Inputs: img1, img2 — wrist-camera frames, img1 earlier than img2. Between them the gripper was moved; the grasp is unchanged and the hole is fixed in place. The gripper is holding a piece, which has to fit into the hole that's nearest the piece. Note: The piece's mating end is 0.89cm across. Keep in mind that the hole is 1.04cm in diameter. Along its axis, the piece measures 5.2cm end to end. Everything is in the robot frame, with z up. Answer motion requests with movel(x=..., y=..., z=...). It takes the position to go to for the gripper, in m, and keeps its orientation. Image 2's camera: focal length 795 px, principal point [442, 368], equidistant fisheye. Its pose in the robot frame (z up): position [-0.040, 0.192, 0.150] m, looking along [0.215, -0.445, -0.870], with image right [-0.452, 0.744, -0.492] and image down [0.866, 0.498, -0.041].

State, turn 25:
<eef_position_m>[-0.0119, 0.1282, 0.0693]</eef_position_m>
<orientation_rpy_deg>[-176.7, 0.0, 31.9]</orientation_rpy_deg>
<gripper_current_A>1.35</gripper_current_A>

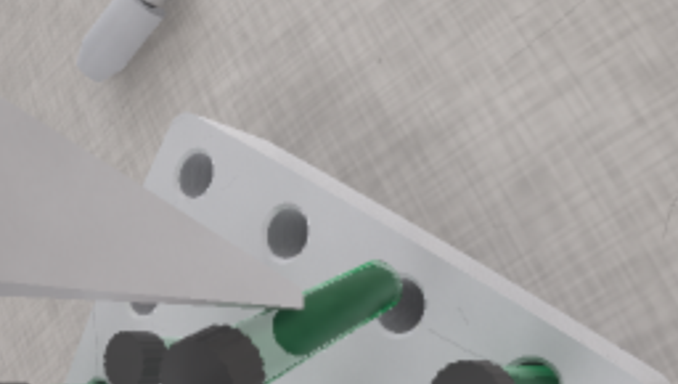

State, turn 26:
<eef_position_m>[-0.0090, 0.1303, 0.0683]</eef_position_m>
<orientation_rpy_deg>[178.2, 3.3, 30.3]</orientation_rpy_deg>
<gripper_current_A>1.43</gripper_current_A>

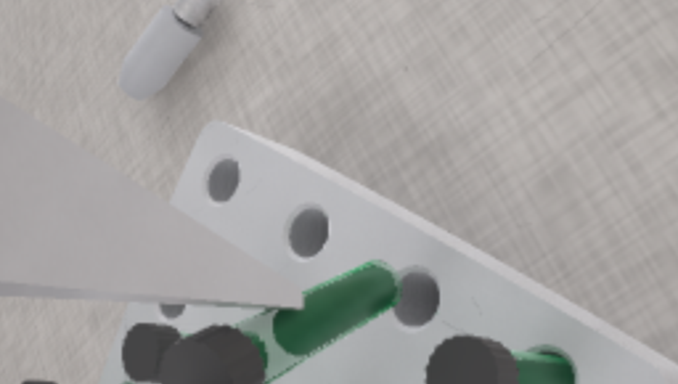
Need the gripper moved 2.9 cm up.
movel(x=-0.0090, y=0.1303, z=0.0973)
